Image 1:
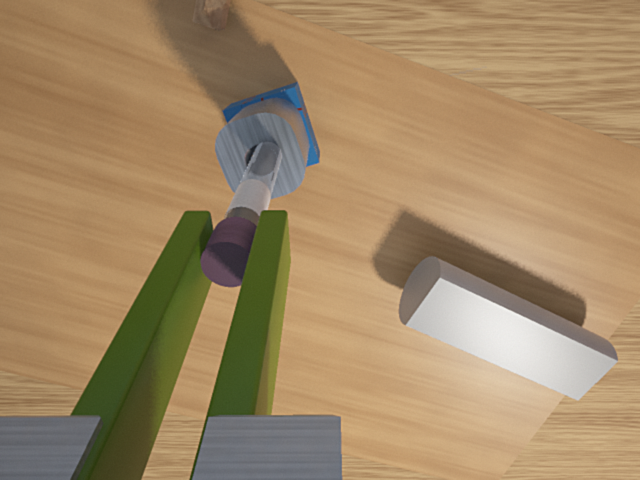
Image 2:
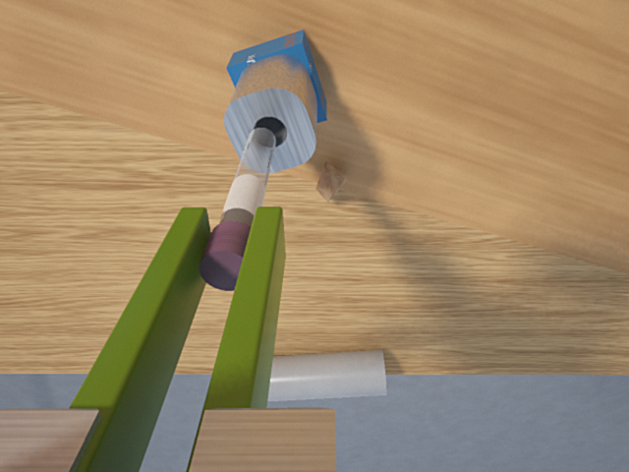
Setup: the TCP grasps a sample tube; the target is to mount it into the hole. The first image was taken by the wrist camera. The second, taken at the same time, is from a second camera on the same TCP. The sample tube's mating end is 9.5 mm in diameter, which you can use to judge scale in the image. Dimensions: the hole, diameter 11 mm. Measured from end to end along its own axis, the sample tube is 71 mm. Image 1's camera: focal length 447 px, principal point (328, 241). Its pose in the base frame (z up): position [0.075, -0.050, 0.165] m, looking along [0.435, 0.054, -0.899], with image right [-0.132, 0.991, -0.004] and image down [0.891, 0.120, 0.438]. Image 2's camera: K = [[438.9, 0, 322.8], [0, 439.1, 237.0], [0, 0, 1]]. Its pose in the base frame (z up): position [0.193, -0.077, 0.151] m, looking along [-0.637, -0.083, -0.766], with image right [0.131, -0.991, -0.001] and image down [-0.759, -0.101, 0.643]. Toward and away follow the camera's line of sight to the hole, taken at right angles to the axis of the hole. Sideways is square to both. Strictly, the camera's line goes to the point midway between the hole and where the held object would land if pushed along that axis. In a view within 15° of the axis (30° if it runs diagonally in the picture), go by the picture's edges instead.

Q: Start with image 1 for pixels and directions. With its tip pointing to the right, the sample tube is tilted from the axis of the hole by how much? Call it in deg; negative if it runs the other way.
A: -2
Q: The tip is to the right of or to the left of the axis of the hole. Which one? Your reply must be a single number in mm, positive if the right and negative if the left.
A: +1.3
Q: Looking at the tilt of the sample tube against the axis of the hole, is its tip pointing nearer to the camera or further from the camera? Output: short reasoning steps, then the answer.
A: If it were straight, the sample tube would be seen about 17° from end-on
It's seen about 20° from end-on
Its back end leans 20 - 17 = 3° further from the camera, so its tip points nearer to the camera
So: Nearer
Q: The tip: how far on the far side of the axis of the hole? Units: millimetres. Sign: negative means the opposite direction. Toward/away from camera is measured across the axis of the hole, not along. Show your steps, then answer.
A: Image 1: tip at (268, 154), hole at (261, 160)
Image 2: tip at (262, 139), hole at (270, 132)
Let g be the gap along the axis, d the offset away from image 1's camera, and s the offset to the right in image 1
s ≈ 1.3 mm
In image 1 it looks -3.3 mm out along the axis: 0.31 g + 0.95 d - 0.01 s = -3.3
In image 2 it looks 3.0 mm out along the axis: 0.46 g - 0.86 d - 0.21 s = 3.0
Solving: g = 0.4 mm, d = -3.6 mm
So: -3.6
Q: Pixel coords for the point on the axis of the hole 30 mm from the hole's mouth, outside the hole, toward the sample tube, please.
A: (246, 189)
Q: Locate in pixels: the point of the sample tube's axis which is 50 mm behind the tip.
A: (244, 219)
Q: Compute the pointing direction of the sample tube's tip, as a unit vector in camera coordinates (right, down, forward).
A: [0.00, -0.50, 0.87]
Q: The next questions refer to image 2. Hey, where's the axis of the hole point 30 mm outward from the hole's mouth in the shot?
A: (260, 179)
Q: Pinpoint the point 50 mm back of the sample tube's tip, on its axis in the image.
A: (240, 218)
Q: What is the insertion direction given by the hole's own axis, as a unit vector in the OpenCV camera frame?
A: [0.00, -0.64, 0.77]
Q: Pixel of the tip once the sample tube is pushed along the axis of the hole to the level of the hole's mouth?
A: (262, 138)
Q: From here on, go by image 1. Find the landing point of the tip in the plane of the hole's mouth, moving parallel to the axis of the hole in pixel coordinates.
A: (268, 153)
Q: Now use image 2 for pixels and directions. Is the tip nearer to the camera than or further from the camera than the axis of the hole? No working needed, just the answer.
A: Further
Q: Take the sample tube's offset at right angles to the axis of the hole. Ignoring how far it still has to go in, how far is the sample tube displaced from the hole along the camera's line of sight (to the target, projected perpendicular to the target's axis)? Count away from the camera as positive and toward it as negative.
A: +3.2 mm
